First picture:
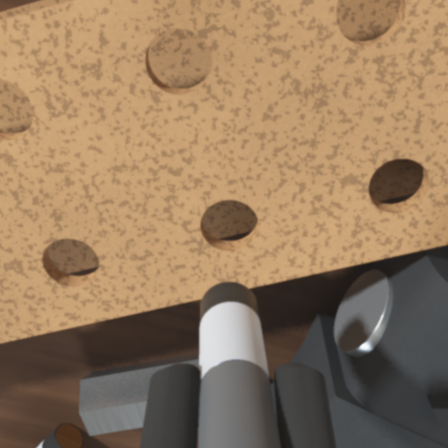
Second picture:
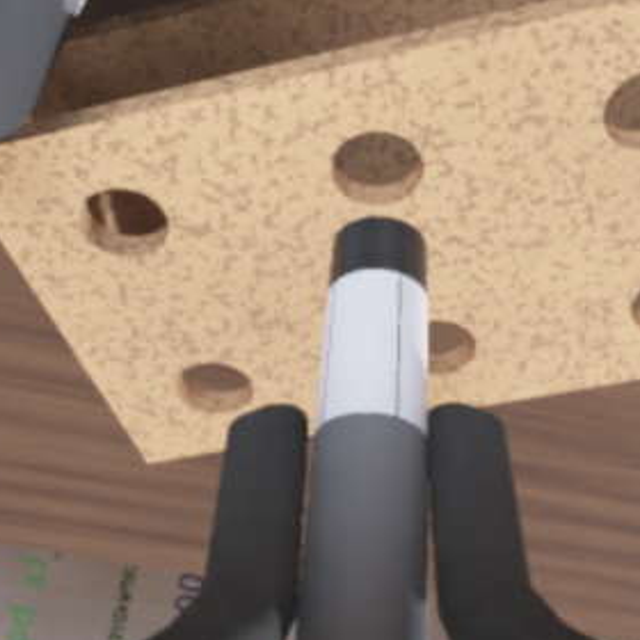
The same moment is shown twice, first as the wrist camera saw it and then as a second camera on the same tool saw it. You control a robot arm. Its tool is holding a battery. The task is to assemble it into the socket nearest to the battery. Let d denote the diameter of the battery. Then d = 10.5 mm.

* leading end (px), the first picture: (228, 305)
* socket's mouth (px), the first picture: (229, 226)
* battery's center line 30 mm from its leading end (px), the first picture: (237, 418)
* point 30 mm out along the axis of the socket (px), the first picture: (227, 313)
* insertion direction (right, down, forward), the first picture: [0.00, -0.44, 0.90]
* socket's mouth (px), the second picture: (376, 169)
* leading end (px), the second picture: (379, 245)
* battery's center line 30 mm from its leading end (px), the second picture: (367, 506)
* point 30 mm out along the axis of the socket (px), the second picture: (380, 342)
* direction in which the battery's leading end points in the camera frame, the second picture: [0.05, -0.67, 0.74]
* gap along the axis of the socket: 20.7 mm
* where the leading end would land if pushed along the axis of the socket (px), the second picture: (377, 136)
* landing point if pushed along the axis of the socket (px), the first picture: (229, 247)

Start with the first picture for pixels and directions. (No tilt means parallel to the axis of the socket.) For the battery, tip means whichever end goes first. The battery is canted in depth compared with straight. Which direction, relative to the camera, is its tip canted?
Away from the camera

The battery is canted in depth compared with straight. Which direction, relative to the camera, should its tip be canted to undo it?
Toward the camera

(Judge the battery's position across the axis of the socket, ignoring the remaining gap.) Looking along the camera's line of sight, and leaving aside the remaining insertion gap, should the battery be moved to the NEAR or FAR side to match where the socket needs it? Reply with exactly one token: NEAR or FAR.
NEAR

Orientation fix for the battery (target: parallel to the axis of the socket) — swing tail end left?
yes
